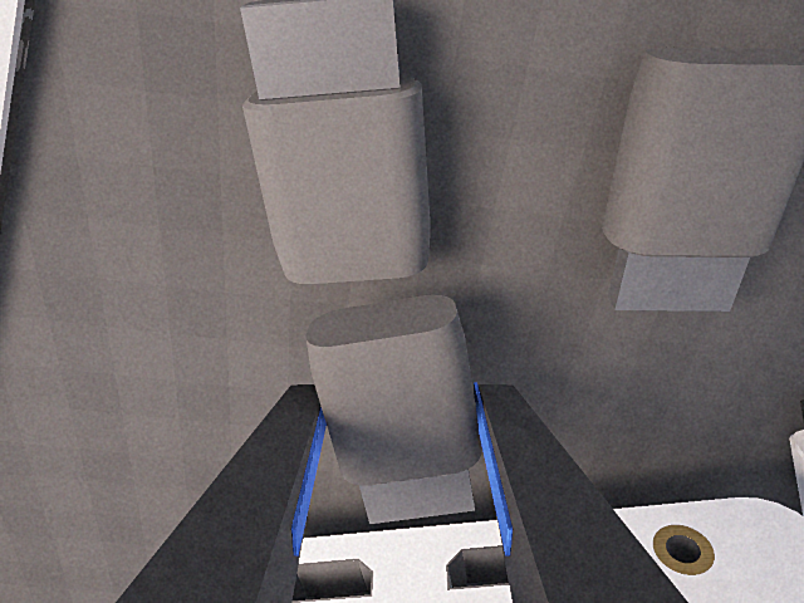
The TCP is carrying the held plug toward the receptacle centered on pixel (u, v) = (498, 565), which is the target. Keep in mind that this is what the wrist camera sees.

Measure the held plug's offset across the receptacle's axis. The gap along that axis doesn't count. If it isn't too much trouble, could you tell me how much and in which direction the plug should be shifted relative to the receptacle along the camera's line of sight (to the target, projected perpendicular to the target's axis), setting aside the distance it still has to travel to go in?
2.4 mm toward the camera
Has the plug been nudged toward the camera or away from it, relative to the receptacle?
Away from it
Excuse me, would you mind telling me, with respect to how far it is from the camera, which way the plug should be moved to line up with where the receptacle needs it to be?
Nearer the camera
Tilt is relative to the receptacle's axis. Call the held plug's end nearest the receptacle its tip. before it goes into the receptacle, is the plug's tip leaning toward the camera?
yes
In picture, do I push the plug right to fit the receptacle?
Yes
